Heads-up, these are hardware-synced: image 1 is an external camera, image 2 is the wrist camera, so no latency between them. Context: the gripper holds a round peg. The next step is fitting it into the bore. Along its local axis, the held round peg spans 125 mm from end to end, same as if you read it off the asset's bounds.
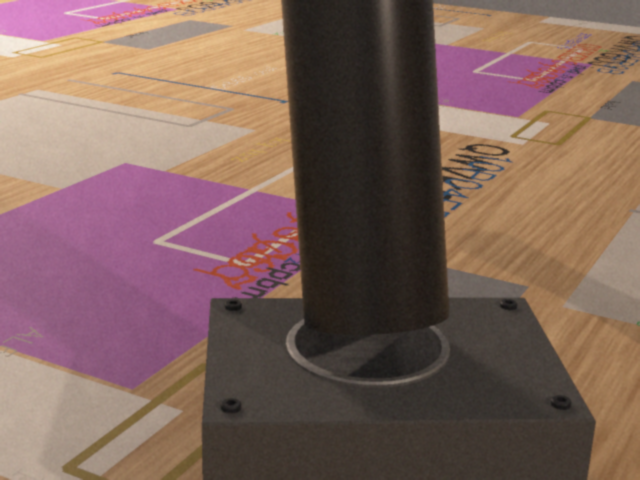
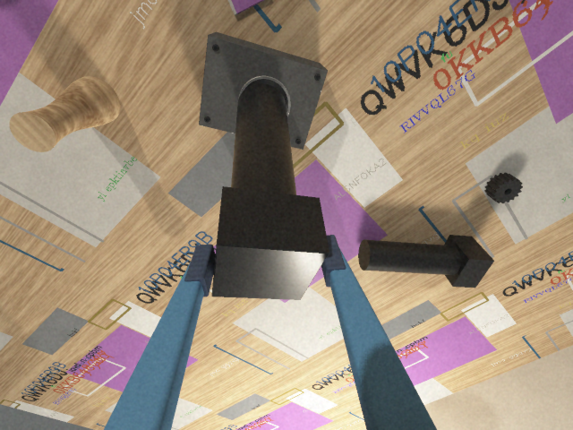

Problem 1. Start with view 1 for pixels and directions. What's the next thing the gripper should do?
Swing the round peg's tail end 7 degrees right and 14 degrees to the near side, pivoting on its tip. Shift the round peg 2 mm left and 1 mm to the near side. Then push it straight in.
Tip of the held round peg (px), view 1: (376, 318)
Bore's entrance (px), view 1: (368, 341)
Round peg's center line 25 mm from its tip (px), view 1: (369, 203)
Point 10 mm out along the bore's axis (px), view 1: (370, 300)
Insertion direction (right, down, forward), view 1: [-0.03, 0.93, 0.38]
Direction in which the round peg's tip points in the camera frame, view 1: [0.07, 0.99, 0.13]
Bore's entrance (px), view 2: (264, 104)
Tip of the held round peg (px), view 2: (261, 107)
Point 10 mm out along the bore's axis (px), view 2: (264, 108)
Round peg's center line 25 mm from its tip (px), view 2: (262, 128)
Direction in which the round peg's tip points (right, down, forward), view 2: [-0.06, -0.76, 0.64]
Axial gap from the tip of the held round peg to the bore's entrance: 5 mm
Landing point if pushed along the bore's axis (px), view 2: (262, 104)
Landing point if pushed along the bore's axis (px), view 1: (375, 340)
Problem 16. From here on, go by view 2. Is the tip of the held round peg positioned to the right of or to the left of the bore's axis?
Left
